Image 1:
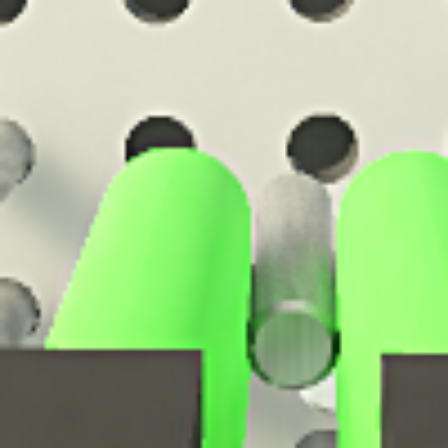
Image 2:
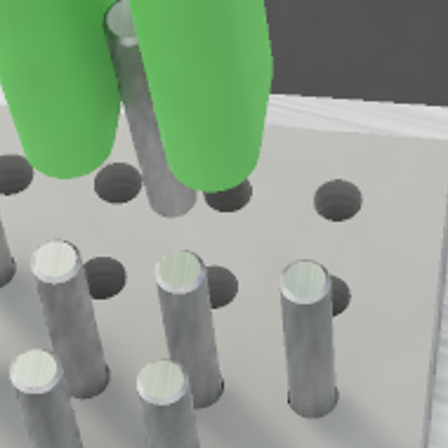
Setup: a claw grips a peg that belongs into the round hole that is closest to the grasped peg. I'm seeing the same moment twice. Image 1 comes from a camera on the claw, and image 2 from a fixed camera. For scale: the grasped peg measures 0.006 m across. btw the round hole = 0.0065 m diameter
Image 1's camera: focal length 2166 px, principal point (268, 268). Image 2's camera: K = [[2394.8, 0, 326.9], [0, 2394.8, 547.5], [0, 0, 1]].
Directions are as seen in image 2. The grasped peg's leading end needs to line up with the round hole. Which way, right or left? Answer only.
Right
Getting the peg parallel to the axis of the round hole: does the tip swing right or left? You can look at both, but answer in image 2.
Left
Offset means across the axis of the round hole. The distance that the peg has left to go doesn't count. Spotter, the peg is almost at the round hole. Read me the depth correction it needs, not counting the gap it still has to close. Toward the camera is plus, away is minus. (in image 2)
-0.9 mm
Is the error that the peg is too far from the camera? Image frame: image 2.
No
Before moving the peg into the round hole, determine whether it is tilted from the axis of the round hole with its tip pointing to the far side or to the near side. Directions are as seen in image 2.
Far side
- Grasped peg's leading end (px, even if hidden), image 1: (294, 207)
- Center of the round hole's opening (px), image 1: (322, 149)
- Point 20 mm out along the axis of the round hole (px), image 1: (330, 179)
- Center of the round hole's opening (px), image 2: (213, 287)
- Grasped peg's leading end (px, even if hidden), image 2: (173, 198)
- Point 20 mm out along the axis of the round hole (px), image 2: (201, 202)
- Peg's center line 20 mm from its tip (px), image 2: (152, 111)
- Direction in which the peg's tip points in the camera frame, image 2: [0.06, 0.35, 0.94]
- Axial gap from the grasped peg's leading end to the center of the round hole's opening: 23.1 mm
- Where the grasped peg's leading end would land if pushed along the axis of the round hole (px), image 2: (188, 297)
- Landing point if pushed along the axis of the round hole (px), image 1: (290, 169)
